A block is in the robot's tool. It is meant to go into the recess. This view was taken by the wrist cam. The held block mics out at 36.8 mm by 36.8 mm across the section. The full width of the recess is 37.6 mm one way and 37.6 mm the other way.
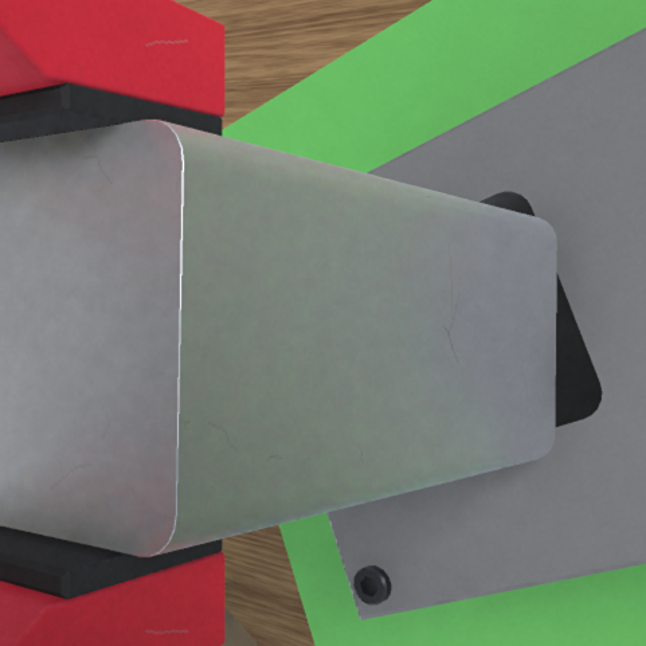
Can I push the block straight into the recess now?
No. Roll the block 21 deg anticlockwise, as seen from its rear end. Then slide it straight in.
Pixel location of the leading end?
(439, 336)
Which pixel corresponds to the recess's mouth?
(456, 334)
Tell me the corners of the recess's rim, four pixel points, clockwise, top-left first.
(328, 271), (521, 182), (611, 411), (395, 474)
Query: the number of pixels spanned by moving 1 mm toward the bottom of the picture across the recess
6.1
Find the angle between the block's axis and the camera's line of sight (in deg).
25
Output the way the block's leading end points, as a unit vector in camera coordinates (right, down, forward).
[0.65, 0.03, 0.76]
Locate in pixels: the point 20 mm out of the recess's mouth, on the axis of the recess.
(398, 337)
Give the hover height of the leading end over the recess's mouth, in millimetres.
6
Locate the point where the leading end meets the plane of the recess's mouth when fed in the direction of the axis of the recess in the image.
(454, 335)
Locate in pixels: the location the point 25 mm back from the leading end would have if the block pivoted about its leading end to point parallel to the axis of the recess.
(361, 339)
